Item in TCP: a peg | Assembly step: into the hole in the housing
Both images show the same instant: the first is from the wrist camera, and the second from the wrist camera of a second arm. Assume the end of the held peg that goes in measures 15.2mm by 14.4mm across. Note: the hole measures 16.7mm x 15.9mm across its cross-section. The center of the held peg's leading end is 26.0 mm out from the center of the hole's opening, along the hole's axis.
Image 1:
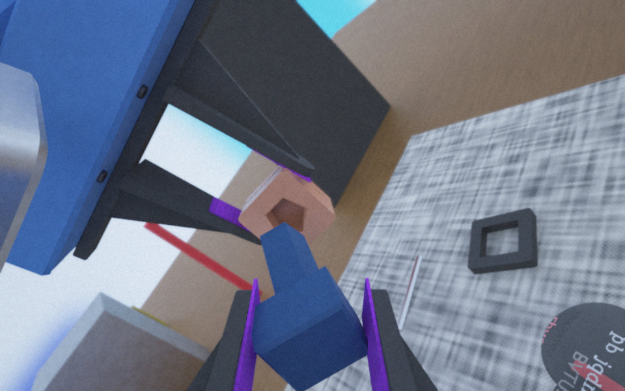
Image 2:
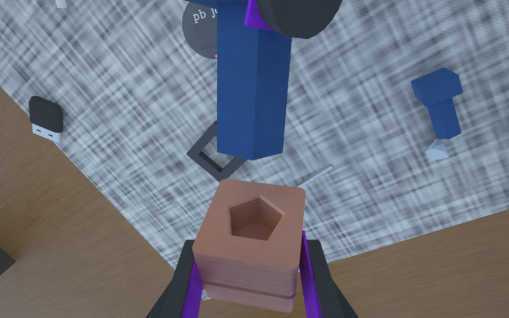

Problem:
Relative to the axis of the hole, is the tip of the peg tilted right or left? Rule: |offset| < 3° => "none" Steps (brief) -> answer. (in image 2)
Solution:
Tip at (249, 149)
20 mm back along its center line: (252, 60)
If it were straight, that would be at (245, 66)
The difference has a component of 7.8 px right
At about 4.9 px/mm, that's 7.8 / 4.9 = 1.6 mm
Its back end leans asin(1.6 / 20) = 5° that way, so its tip points left
=> left

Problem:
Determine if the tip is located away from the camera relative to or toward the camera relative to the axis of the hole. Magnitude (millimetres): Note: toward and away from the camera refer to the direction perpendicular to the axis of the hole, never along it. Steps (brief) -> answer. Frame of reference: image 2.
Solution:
Image 2: tip at (249, 149), hole at (253, 216)
Image 1: tip at (281, 241), hole at (287, 218)
Let g be the gap along the axis, d the offset away from image 2's camera, and s the offset to the right in image 2
s ≈ -0.5 mm
In image 2 it looks 15.7 mm out along the axis: 0.65 g + 0.76 d = 15.7
In image 1 it looks -1.3 mm across the axis (right is positive): 0.91 d - 0.41 s = -1.3
Solving: g = 26.1 mm, d = -1.7 mm
=> toward, 1.7 mm

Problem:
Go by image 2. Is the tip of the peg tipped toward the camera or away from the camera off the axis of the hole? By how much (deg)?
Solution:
toward, 19°

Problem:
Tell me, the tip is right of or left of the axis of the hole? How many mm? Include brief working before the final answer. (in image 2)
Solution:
Tip at (249, 149), hole at (253, 216)
Gap along the axis ≈ 26.0 mm
Pushed straight in, it lands at (252, 221)
Its miss has a component of 1.7 px left
Scale that way ≈ 3.41 px/mm
Offset = 1.7 / 3.41 = 0.5 mm
=> left, 0.5 mm

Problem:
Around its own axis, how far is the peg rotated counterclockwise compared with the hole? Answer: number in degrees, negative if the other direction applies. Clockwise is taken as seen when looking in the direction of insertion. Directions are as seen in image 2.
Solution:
-19
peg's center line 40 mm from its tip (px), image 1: (314, 339)
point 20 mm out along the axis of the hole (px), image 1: (285, 238)
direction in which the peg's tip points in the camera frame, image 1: [-0.28, -0.49, 0.83]
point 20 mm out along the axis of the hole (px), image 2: (251, 164)
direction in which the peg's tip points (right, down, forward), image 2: [-0.05, 0.94, 0.32]
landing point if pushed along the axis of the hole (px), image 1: (284, 215)
